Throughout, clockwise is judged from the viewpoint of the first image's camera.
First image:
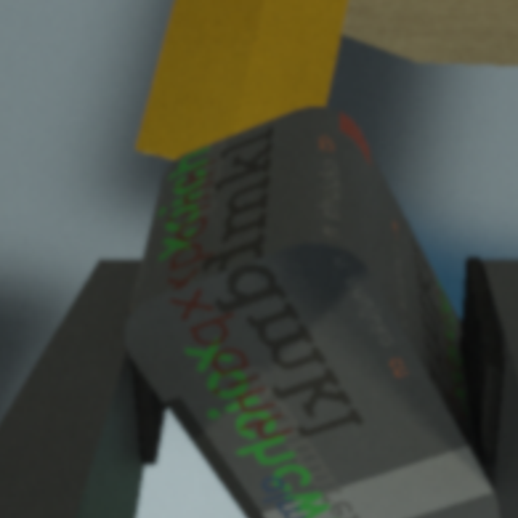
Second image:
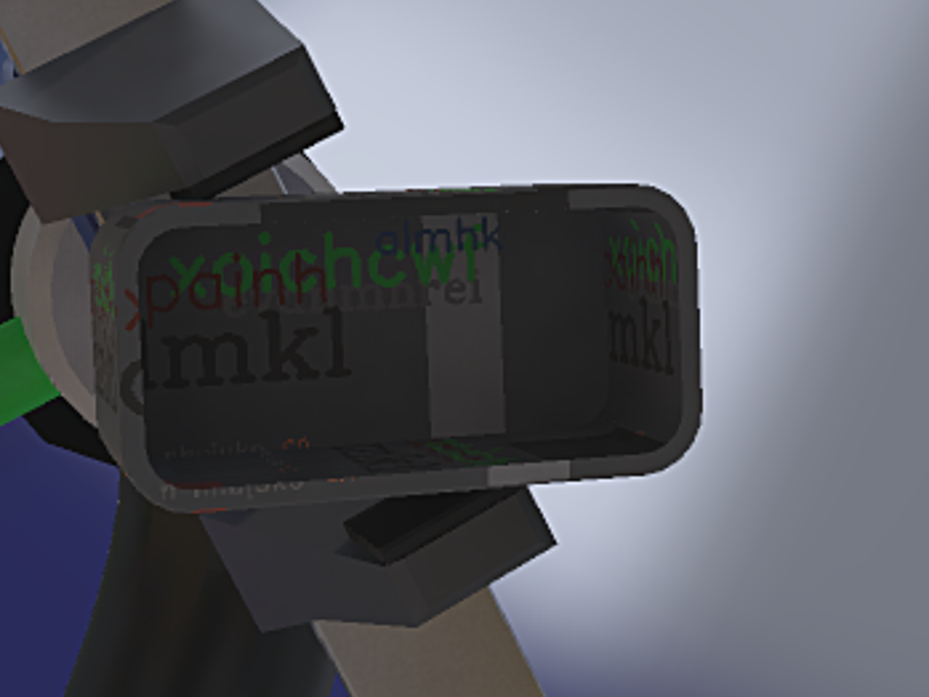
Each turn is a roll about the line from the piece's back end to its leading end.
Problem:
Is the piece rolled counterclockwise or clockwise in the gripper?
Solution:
Counterclockwise
